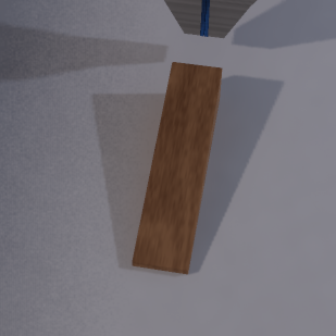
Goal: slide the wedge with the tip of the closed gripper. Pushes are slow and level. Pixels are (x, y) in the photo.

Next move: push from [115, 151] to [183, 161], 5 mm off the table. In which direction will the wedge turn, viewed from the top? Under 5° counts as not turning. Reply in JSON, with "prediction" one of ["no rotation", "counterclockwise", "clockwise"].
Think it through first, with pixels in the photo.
In the photo, it goes mostly right.
The center of mass is at [184, 145].
The push's line passes below the center of mass.
Pushing right, below the center of mass, turns it counterclockwise.
Answer: {"prediction": "counterclockwise"}
